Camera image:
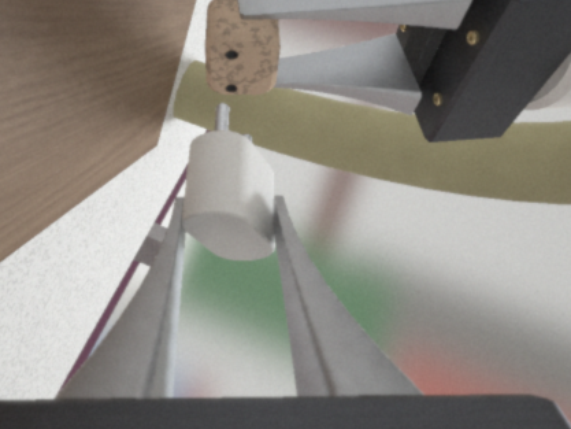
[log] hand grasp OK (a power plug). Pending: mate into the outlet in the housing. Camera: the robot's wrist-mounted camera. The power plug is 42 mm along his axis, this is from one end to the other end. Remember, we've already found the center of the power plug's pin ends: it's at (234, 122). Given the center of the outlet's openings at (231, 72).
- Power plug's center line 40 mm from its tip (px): (230, 231)
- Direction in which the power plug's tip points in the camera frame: [0.05, -0.79, 0.61]
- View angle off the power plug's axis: 54 degrees
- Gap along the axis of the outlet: 24.3 mm
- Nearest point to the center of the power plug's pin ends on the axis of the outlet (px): (230, 124)
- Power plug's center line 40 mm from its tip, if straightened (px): (234, 232)
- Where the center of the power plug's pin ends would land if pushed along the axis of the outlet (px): (235, 69)
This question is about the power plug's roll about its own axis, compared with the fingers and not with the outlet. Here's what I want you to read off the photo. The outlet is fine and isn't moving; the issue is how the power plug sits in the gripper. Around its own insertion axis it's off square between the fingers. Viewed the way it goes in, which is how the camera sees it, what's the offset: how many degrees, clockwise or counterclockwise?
26 degrees counterclockwise
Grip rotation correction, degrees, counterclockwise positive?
-26°
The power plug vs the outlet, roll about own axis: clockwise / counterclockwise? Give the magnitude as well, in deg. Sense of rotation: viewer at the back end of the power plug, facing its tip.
Counterclockwise, 26 degrees
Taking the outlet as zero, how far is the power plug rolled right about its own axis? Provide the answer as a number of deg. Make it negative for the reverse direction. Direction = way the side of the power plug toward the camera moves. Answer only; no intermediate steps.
-26
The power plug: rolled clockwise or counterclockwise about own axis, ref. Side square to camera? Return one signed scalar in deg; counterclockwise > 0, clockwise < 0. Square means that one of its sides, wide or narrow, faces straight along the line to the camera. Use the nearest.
+26
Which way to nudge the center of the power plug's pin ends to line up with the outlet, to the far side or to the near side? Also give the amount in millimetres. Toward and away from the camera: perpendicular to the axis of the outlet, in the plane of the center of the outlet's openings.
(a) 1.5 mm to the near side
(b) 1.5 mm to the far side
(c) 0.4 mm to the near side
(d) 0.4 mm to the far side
b
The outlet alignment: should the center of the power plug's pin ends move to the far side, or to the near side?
Far side
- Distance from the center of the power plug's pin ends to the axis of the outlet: 2.0 mm
